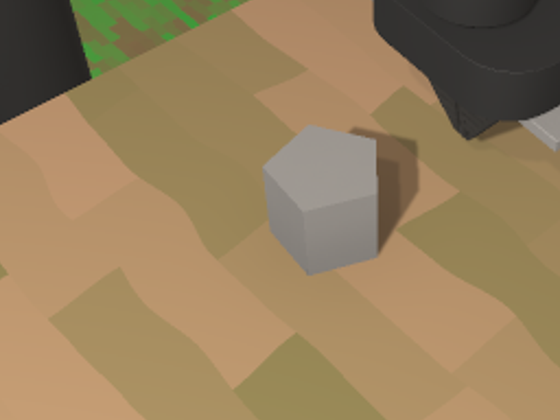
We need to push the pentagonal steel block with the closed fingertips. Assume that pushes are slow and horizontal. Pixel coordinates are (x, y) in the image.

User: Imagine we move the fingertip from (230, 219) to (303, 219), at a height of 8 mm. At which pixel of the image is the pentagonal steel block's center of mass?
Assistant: (327, 199)

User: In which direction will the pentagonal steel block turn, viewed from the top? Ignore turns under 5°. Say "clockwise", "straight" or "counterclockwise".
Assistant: straight
